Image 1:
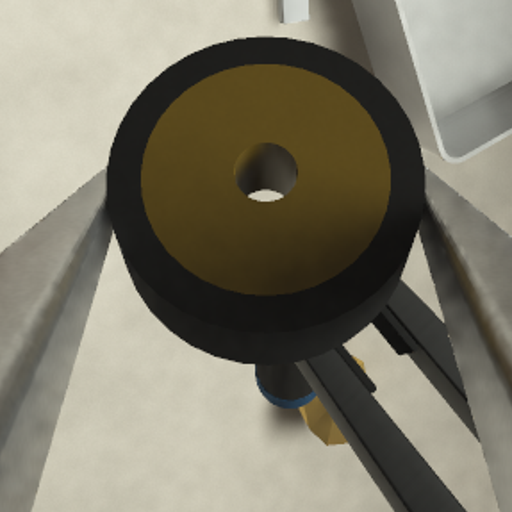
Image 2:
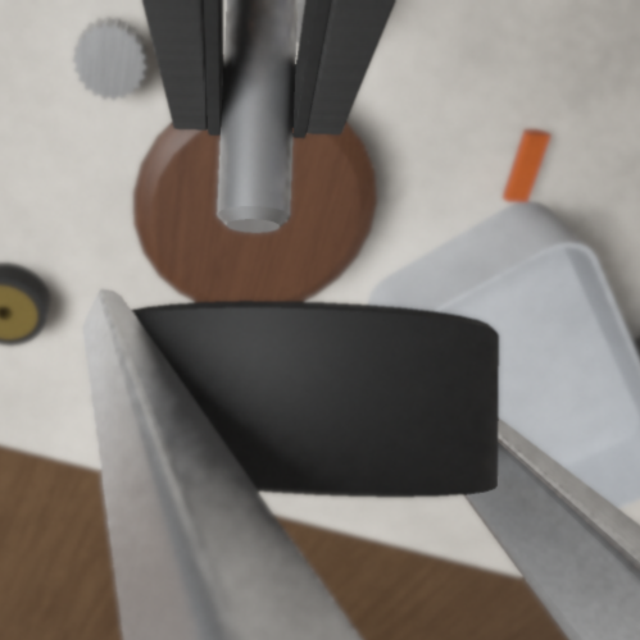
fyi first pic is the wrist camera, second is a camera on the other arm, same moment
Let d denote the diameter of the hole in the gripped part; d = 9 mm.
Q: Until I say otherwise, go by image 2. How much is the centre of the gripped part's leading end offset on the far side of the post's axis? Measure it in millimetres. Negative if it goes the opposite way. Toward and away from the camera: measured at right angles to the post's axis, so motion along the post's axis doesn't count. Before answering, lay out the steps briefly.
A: Image 2: leading end at (298, 327), post at (253, 226)
Image 1: leading end at (265, 217), post at (301, 229)
Let g be the gap along the axis, d the offset away from image 2's camera, and s the offset to the right in image 2
s ≈ 5.9 mm
In image 2 it looks 11.9 mm out along the axis: 0.97 g + 0.25 d - 0.01 s = 11.9
In image 1 it looks -5.6 mm across the axis (right is positive): -0.77 d - 0.64 s = -5.6
Solving: g = 11.7 mm, d = 2.4 mm
So: 2.4
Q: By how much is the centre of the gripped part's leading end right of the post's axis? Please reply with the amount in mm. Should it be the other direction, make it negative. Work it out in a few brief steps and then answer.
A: Leading end at (298, 327), post at (253, 226)
Gap along the axis ≈ 11.7 mm
Pushed straight on, it lands at (302, 232)
Its miss has a component of 49.1 px right
Scale that way ≈ 8.3 px/mm
Offset = 49.1 / 8.3 = 5.9 mm
So: 5.9
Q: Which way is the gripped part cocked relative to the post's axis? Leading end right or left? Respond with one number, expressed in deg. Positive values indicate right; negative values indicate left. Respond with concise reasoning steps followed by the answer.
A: Leading end at (298, 327)
10 mm back along its center line: (295, 409)
If it were straight, that would be at (295, 409)
The difference has a component of 0.0 px left
At about 8.41 px/mm, that's 0.0 / 8.41 = 0.0 mm
Its tail end leans asin(0.0 / 10) = 0° that way
So: 0
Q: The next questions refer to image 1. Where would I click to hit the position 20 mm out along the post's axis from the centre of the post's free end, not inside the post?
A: (305, 180)
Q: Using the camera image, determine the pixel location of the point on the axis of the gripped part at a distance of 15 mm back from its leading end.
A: (265, 177)
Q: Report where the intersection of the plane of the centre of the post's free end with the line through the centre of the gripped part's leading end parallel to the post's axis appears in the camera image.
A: (265, 243)
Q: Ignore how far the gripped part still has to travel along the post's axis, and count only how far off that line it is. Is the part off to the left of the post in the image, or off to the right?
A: It's off to the left.
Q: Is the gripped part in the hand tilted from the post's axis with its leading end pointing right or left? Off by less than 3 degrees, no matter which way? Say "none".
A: none
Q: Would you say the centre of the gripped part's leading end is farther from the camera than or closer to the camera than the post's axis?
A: Closer
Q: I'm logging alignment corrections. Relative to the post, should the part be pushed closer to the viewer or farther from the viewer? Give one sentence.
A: It should be pushed farther from the viewer.
